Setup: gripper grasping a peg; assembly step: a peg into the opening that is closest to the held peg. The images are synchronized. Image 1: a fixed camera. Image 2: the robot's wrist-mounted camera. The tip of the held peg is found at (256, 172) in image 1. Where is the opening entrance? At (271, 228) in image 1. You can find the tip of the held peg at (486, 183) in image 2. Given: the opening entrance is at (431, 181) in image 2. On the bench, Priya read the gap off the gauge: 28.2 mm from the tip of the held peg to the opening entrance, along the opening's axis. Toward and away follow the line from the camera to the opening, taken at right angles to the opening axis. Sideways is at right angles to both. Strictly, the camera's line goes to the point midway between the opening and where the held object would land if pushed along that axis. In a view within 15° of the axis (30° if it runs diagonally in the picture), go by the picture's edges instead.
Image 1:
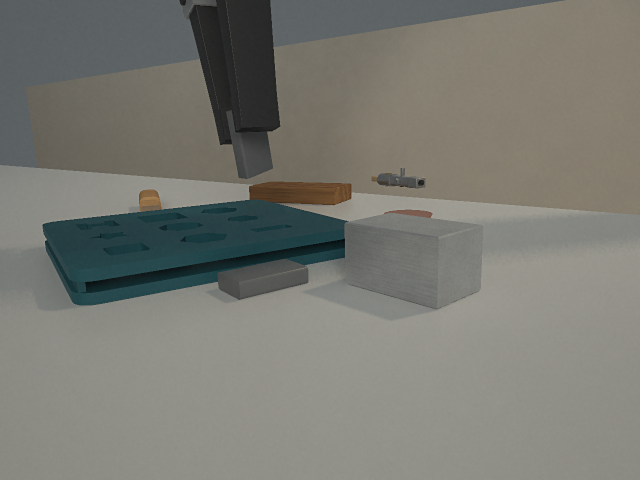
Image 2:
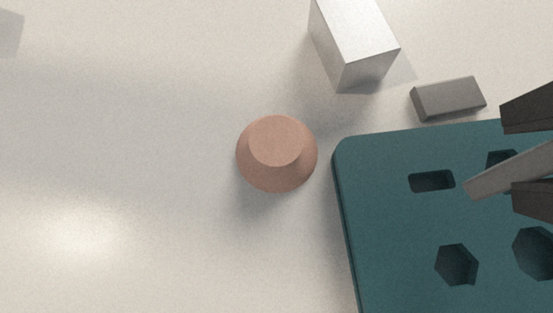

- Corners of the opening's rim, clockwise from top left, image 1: (249, 229), (285, 224), (293, 226), (257, 232)
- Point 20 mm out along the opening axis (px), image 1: (269, 189)
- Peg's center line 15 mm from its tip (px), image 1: (251, 144)
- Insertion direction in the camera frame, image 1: [0.03, 0.97, 0.23]
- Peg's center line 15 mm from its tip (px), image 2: (524, 166)
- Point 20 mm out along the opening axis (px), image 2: (456, 169)
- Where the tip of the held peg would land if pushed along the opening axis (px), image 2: (443, 196)
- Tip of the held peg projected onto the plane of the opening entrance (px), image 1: (259, 226)
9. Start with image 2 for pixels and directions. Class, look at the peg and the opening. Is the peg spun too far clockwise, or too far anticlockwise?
anticlockwise
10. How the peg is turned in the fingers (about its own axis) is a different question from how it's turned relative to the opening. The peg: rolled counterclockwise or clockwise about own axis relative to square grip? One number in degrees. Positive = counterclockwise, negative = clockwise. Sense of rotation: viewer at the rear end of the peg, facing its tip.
17
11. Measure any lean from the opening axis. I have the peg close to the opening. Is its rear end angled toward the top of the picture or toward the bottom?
Top
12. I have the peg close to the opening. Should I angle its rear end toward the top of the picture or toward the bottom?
Bottom
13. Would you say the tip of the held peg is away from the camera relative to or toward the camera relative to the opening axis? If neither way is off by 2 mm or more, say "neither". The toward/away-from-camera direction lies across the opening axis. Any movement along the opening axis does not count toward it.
neither
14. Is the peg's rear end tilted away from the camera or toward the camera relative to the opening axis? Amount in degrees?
11 degrees away
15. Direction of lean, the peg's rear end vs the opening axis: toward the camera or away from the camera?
Away
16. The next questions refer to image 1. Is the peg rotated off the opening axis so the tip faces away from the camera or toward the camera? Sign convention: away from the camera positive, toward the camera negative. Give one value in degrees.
10
